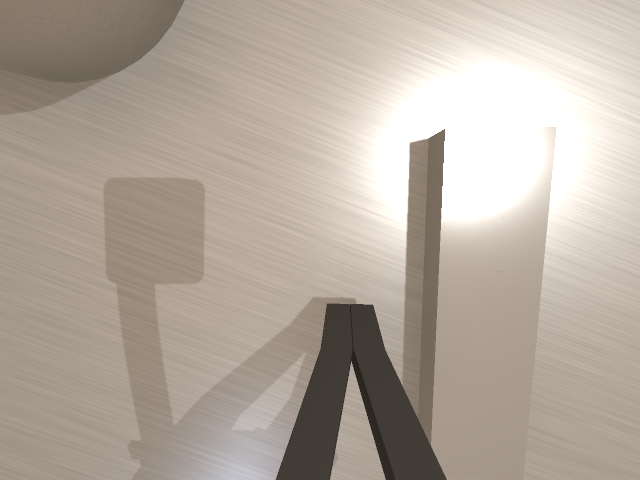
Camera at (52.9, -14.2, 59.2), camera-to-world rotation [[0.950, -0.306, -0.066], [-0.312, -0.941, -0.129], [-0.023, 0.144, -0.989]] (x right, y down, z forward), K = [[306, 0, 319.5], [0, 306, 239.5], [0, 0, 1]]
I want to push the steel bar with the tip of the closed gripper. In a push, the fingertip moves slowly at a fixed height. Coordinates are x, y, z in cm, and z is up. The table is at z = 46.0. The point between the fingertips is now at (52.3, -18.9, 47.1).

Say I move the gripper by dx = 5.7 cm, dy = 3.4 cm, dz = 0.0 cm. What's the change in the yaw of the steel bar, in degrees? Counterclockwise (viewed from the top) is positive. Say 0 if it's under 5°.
-14
